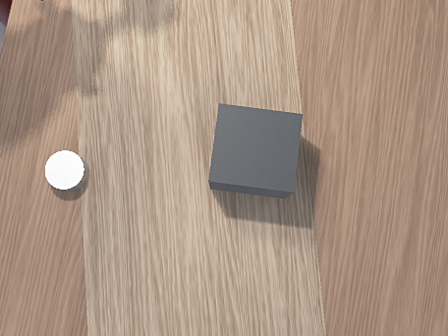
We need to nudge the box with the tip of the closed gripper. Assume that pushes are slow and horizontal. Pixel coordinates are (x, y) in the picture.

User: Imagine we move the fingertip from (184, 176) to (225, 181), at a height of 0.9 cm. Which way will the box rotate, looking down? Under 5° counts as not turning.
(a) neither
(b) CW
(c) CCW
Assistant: c
